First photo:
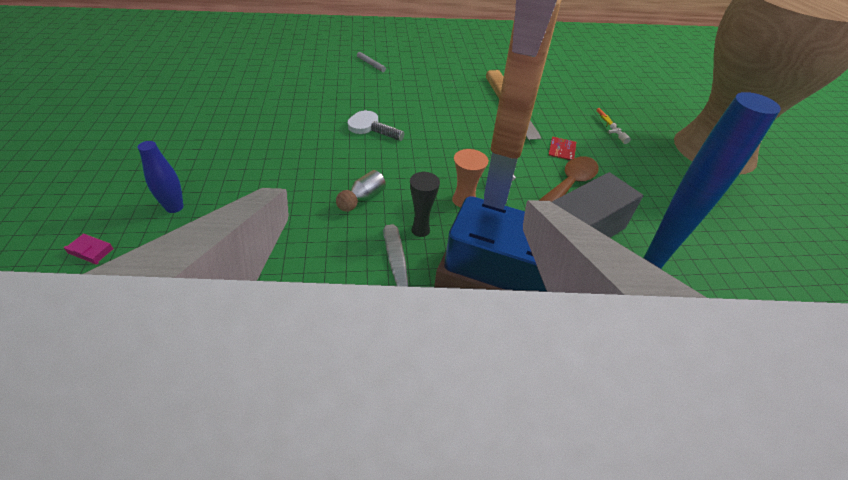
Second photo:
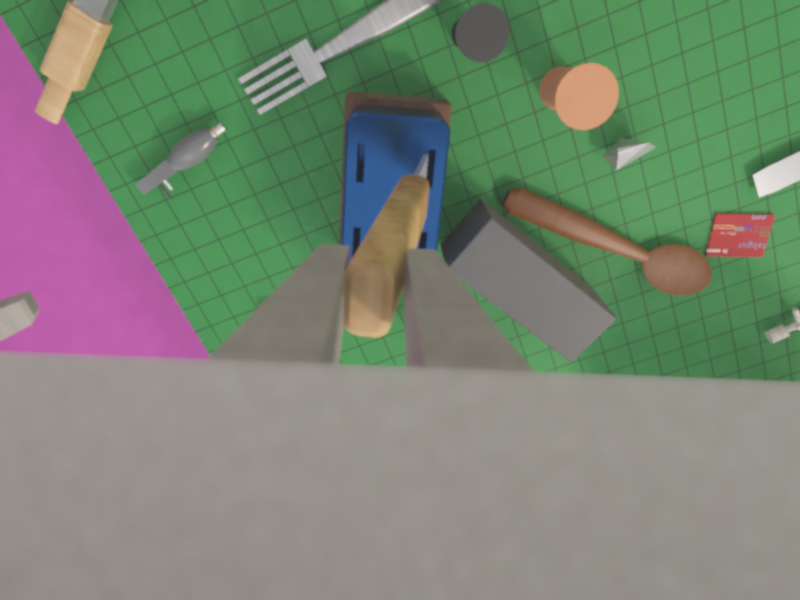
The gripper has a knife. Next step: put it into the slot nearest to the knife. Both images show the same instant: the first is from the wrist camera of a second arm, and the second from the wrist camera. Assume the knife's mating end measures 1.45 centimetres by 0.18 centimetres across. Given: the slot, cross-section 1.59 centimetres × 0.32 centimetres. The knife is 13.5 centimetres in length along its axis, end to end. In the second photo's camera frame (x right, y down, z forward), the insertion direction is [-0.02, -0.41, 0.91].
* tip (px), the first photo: (493, 206)
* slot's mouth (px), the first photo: (493, 208)
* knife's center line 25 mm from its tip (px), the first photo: (499, 179)
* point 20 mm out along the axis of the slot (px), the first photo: (499, 184)
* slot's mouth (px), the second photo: (430, 168)
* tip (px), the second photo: (425, 169)
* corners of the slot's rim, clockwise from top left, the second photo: (428, 149), (436, 149), (432, 188), (424, 187)
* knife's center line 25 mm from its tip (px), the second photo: (419, 183)
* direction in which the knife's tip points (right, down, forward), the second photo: [0.13, -0.40, 0.90]
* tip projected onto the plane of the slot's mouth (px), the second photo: (425, 168)
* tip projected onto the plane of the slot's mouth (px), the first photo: (492, 210)
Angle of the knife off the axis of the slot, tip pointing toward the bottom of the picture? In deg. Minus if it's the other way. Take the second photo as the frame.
+0.4
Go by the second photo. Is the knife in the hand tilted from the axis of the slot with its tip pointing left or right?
right
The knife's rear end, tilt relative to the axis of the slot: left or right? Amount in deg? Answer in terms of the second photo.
8.7° left
